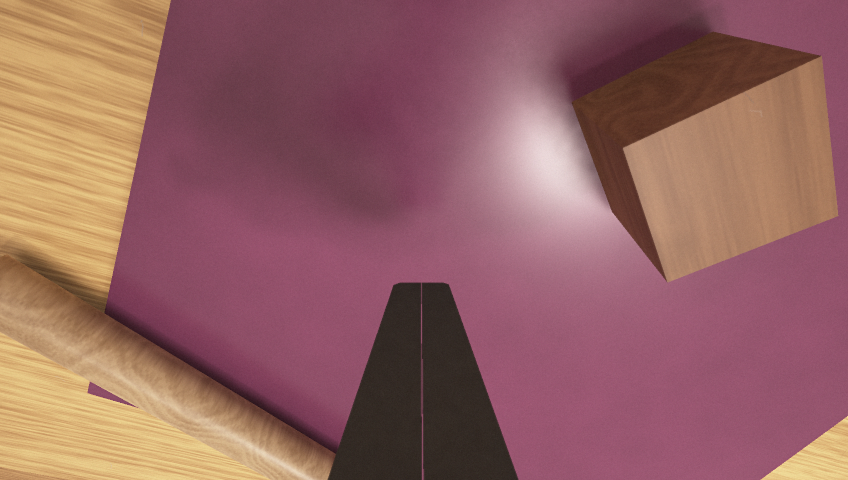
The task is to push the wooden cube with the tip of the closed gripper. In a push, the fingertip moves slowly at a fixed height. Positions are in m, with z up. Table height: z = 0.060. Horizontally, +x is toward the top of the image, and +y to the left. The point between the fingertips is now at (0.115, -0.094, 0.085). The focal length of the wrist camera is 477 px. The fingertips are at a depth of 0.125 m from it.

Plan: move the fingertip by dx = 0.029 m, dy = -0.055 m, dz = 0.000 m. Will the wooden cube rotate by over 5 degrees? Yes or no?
No
